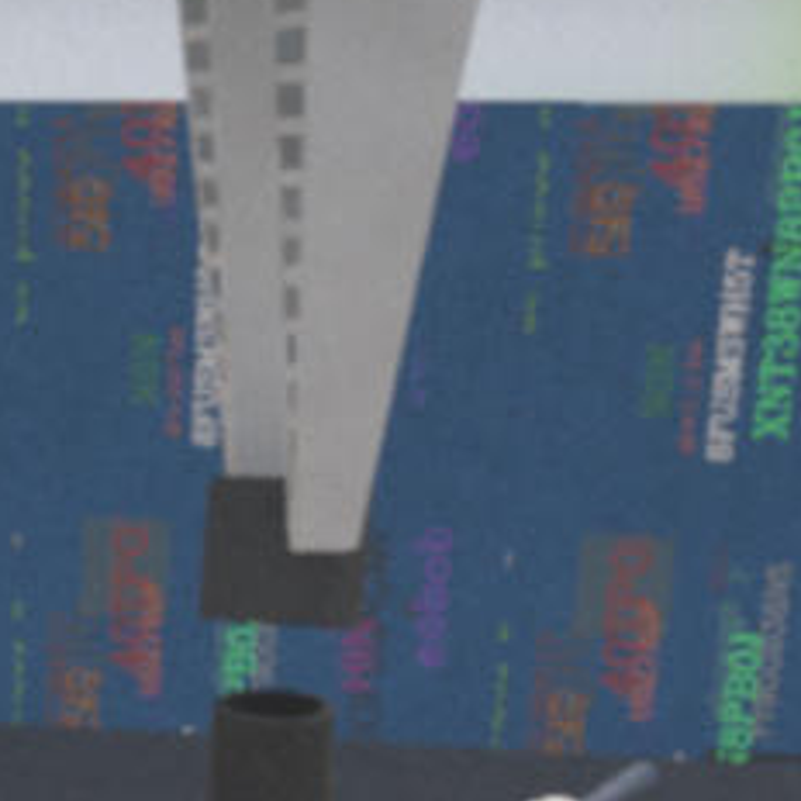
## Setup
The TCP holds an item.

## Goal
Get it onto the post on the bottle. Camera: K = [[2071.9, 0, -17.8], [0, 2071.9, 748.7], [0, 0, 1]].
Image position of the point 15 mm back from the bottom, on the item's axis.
[286, 532]

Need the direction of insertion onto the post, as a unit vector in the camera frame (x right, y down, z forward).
[0.00, 0.96, 0.29]

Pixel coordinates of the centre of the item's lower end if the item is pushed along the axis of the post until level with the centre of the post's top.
[275, 703]

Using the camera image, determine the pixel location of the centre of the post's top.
[274, 703]

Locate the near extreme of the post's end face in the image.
[273, 720]

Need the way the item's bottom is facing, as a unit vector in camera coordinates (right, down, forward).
[-0.07, 1.00, 0.05]

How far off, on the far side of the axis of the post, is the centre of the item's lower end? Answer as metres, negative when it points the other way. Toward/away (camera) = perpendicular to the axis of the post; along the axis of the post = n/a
0.0006

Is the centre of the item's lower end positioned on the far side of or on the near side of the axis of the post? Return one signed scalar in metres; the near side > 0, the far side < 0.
-0.0006

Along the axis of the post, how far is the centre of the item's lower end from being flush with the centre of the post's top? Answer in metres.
0.0137 m

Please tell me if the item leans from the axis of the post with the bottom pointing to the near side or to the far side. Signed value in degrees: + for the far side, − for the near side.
-14

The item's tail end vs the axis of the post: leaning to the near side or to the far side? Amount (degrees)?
far side, 14°

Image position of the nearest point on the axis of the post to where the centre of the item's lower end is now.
[277, 624]

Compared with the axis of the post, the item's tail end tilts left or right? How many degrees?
right, 2°

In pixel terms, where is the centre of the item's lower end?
[279, 623]

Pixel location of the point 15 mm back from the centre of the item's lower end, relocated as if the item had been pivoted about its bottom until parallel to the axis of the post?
[283, 534]
